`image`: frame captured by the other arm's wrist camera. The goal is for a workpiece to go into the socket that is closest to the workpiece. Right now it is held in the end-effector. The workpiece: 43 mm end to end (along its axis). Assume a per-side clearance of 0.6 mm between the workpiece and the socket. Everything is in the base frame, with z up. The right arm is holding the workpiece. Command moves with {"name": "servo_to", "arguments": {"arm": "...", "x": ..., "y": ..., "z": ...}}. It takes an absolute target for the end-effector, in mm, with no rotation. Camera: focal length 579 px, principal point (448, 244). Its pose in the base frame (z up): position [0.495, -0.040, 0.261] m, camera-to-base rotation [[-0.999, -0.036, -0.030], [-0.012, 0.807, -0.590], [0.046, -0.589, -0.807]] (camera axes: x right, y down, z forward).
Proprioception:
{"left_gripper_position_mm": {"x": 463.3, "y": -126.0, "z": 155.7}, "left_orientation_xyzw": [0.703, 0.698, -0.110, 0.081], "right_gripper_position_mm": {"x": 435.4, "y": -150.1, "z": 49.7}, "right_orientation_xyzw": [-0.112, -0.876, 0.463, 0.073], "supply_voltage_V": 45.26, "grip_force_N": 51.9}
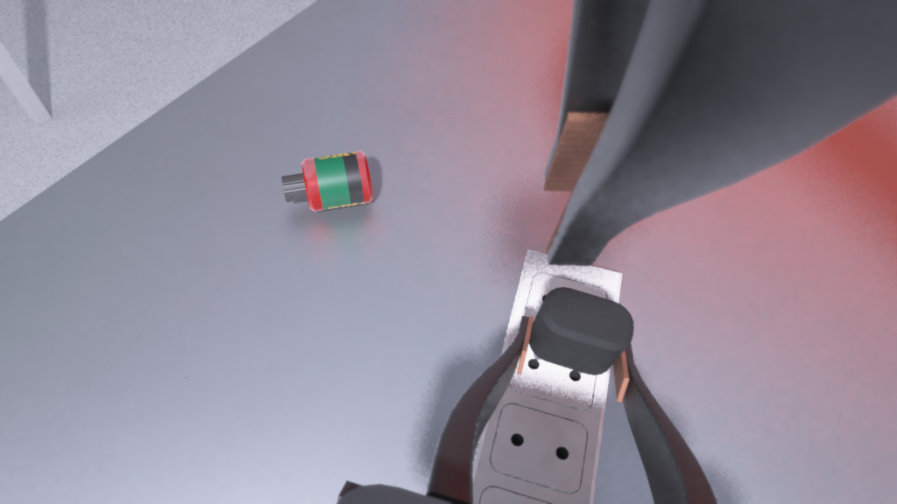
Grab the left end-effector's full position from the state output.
{"x": 463.3, "y": -126.0, "z": 155.7}
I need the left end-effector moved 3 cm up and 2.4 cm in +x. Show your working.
Now at {"x": 463.3, "y": -126.0, "z": 155.7}
Move by {"x": 24.0, "y": 0.0, "z": 30.0}
x: 463.3 + 24.0 = 487.3
y: -126.0 + 0.0 = -126.0
z: 155.7 + 30.0 = 185.7
Final answer: {"name": "servo_to", "arguments": {"arm": "left", "x": 487.3, "y": -126.0, "z": 185.7}}
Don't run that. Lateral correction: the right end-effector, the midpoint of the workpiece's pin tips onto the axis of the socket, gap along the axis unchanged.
{"name": "servo_to", "arguments": {"arm": "right", "x": 435.0, "y": -152.2, "z": 49.7}}
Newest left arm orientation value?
[0.703, 0.698, -0.110, 0.081]
